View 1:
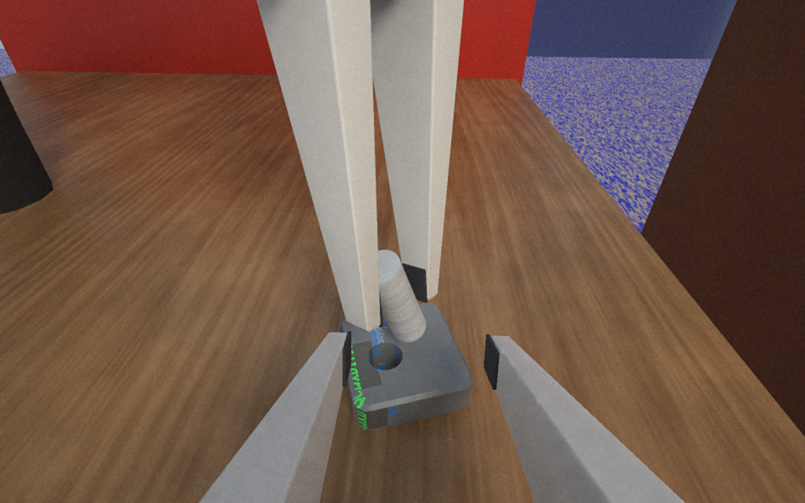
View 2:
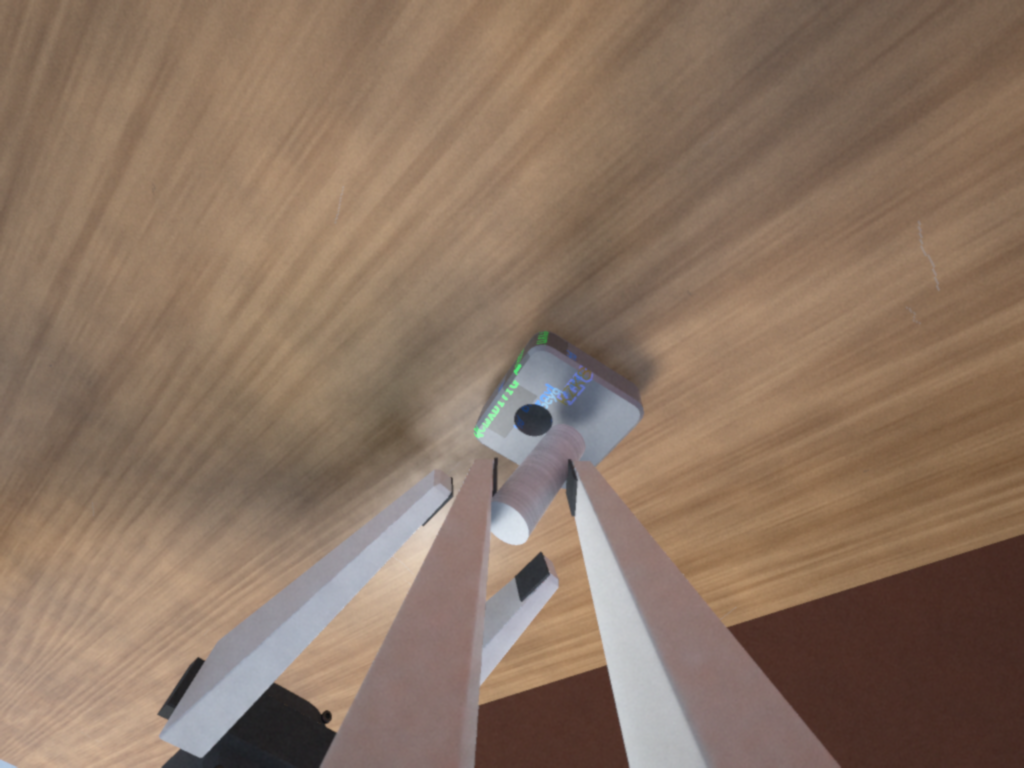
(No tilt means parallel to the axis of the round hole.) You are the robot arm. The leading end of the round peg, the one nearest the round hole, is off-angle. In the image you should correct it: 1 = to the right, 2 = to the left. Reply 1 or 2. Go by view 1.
2
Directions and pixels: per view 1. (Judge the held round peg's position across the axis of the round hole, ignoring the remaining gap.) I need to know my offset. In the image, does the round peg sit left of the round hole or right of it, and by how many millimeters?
Right of it, 11.1 mm
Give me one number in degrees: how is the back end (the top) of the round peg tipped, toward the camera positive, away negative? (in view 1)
+15°
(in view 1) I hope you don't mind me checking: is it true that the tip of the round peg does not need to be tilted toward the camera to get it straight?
No
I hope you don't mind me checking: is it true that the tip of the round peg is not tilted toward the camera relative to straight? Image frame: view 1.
Yes
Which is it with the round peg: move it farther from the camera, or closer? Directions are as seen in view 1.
Move it closer to the camera, 8.6 mm.
